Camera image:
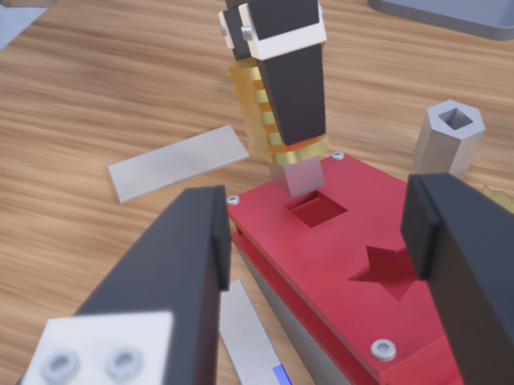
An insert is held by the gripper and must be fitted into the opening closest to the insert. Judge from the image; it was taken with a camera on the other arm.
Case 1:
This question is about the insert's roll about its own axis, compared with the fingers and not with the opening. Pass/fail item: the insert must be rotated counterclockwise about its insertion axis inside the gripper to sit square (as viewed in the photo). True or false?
False
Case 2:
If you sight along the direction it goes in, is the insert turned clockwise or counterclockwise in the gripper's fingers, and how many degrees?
Counterclockwise, 8 degrees
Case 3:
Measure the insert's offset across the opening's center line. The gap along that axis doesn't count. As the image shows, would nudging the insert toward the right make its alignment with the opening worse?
No
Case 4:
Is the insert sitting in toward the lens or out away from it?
out
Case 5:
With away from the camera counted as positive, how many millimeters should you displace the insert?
-8.8 mm
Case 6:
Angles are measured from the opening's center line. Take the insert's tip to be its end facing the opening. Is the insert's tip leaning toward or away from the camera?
It's leaning toward the camera.
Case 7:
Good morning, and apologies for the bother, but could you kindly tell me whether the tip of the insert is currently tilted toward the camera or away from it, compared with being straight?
Toward
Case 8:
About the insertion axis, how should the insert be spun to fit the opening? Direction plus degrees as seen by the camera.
CCW 4°
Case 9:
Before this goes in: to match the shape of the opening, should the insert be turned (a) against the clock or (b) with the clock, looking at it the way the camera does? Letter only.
a
